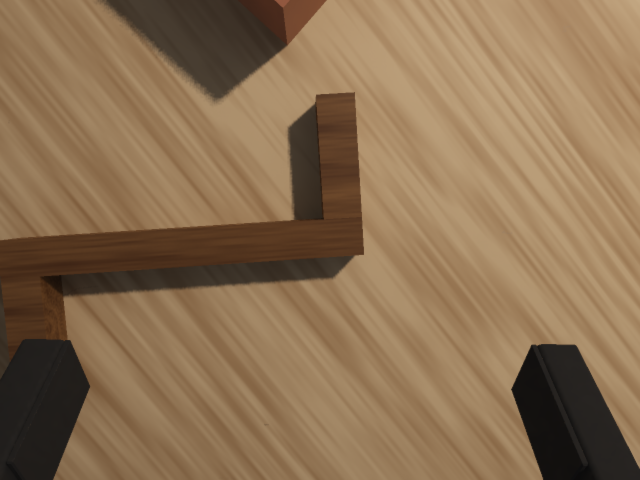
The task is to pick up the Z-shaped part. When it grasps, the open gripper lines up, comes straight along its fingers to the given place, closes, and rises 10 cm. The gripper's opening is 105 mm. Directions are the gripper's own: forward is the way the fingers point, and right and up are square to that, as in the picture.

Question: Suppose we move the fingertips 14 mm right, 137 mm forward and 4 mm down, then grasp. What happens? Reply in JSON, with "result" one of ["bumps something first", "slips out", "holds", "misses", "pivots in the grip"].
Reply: {"result": "holds"}

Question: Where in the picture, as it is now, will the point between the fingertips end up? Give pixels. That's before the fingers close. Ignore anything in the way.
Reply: (337, 123)

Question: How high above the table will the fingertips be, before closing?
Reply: 16 mm
